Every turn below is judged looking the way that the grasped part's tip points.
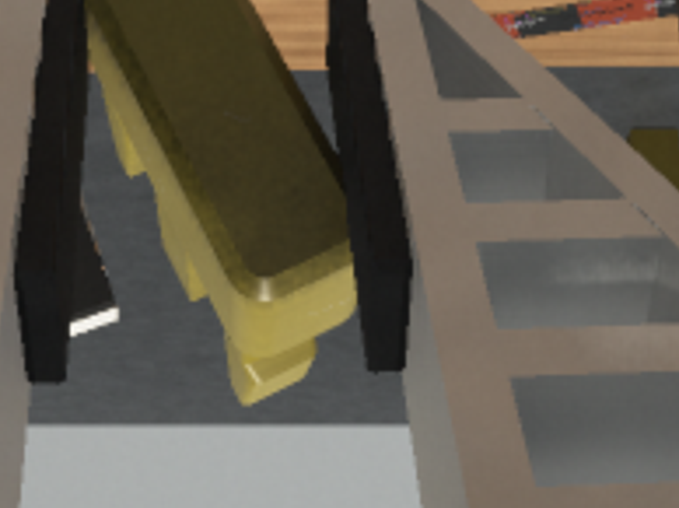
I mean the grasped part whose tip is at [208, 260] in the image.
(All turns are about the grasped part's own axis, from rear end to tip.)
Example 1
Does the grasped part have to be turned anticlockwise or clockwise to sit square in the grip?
Clockwise

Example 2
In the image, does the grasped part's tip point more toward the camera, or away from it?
Away
